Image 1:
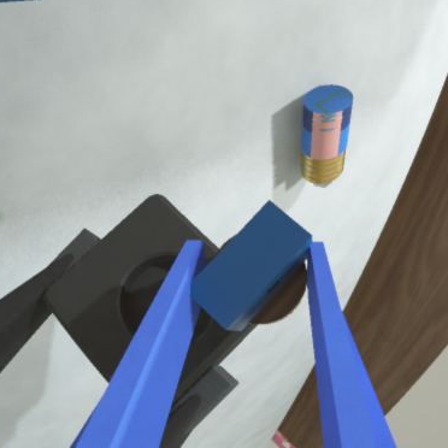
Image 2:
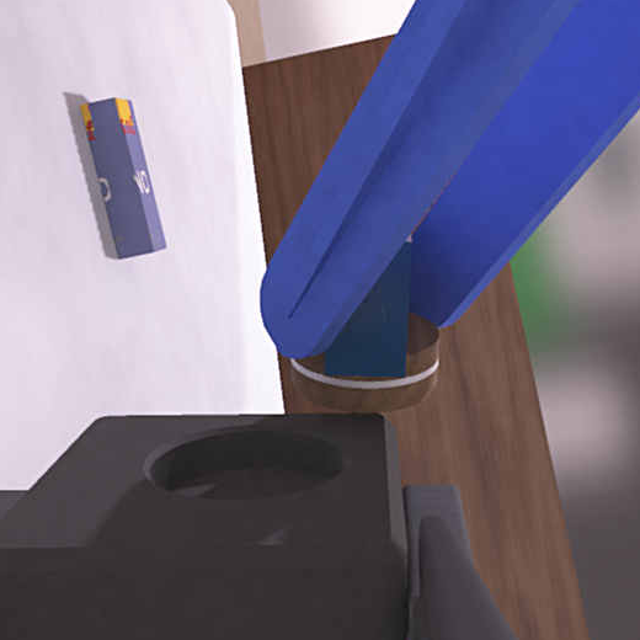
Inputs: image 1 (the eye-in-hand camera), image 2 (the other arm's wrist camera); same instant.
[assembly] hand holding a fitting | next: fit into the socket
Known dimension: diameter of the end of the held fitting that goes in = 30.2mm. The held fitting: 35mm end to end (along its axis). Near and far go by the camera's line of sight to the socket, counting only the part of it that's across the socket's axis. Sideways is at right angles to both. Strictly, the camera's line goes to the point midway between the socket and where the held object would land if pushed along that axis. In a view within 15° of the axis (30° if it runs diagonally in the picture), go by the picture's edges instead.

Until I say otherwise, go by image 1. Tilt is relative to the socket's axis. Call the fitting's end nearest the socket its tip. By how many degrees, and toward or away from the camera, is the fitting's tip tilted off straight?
4 degrees, away from the camera.

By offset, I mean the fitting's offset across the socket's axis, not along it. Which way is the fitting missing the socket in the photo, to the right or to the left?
It's missing it to the right.

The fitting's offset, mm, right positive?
31.9 mm

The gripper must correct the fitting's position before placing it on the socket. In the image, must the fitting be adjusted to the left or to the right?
To the left

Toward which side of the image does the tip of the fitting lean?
Right

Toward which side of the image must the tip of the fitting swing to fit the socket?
Left
